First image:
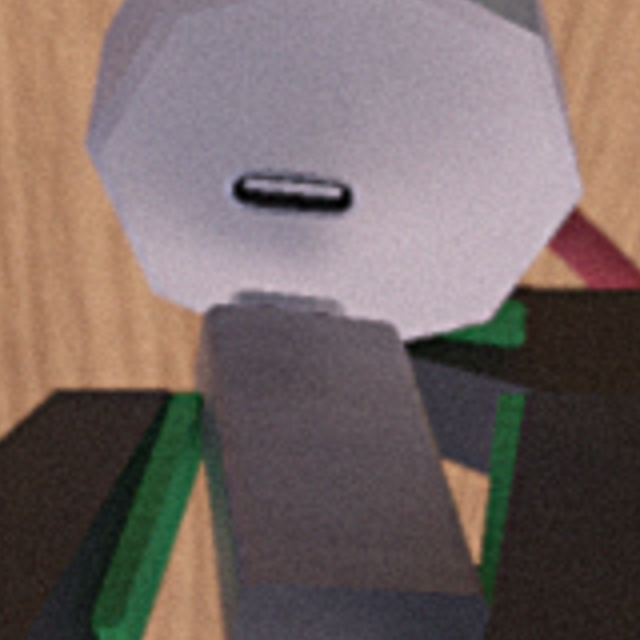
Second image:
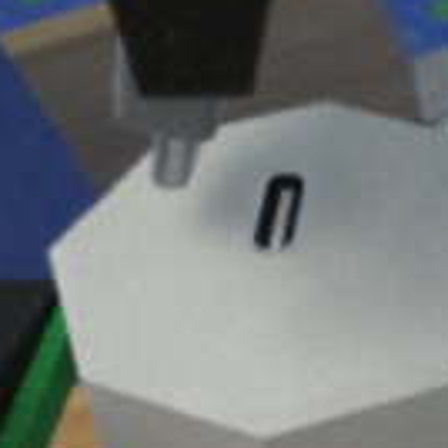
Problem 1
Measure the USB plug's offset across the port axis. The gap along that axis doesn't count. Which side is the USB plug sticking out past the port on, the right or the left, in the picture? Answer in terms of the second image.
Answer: left
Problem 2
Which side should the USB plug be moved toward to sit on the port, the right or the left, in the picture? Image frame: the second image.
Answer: right
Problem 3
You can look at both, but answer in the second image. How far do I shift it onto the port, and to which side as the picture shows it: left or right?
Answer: 6 mm to the right
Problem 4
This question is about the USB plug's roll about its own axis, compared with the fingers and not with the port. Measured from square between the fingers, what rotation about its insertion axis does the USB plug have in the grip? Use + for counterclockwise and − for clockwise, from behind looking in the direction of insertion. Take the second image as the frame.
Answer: -13°
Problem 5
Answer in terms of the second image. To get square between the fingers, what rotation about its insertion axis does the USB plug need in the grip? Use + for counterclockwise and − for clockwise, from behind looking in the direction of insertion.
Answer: 13°
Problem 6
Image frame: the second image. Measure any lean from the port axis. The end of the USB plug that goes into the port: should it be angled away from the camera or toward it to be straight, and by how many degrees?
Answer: Toward the camera, 9°
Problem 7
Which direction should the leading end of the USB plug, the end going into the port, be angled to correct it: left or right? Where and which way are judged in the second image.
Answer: right
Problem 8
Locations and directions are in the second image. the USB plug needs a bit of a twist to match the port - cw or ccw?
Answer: ccw
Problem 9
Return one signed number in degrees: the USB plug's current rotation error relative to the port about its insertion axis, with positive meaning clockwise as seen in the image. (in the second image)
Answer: 5
